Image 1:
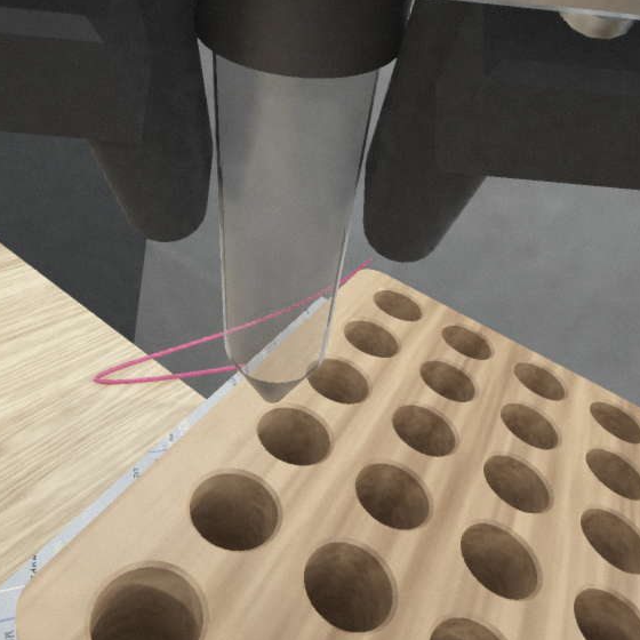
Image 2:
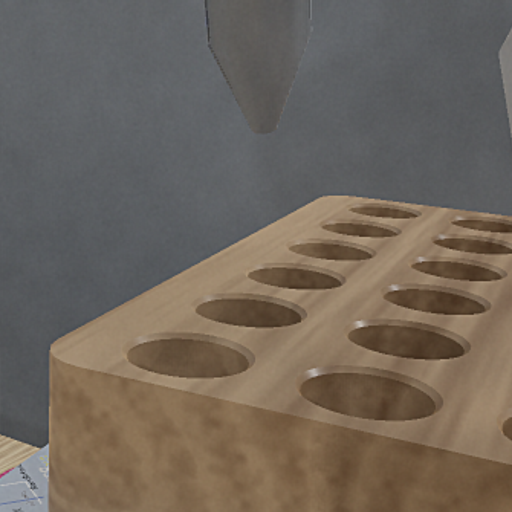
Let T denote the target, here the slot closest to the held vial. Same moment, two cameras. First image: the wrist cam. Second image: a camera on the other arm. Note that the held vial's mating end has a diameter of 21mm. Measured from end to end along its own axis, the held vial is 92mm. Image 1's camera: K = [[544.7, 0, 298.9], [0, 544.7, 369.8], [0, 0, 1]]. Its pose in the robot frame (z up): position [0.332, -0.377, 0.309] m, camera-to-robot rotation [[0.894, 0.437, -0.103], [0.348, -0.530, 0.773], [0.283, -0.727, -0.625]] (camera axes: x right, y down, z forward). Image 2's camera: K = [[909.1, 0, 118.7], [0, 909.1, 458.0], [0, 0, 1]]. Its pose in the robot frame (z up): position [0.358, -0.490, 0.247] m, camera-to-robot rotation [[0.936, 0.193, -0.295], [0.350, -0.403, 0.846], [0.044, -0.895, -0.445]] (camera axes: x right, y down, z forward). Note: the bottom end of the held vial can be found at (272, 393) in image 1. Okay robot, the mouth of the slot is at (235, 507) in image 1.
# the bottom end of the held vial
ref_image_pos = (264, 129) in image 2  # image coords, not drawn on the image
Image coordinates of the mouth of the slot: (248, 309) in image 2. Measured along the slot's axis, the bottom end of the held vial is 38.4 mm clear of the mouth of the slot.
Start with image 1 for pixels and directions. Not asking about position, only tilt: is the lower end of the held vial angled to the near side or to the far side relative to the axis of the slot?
far side

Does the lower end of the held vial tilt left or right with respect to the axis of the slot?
right

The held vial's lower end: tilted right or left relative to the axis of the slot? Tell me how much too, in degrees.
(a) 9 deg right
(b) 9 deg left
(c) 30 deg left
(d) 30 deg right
a

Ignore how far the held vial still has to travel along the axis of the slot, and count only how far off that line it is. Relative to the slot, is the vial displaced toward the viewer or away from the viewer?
Away from the viewer

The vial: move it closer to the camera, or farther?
Closer
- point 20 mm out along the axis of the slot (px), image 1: (252, 461)
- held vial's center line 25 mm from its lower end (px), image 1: (277, 321)
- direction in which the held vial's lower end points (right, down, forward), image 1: [-0.08, 0.60, 0.79]
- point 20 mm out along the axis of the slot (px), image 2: (258, 221)
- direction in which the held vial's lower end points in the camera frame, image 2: [0.15, 0.77, 0.62]
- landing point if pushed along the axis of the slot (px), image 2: (245, 302)
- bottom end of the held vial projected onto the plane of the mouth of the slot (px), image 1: (237, 491)

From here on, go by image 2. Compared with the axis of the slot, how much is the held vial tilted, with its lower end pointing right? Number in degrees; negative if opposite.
9

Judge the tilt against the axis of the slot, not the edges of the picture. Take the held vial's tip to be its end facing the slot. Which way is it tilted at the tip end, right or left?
right
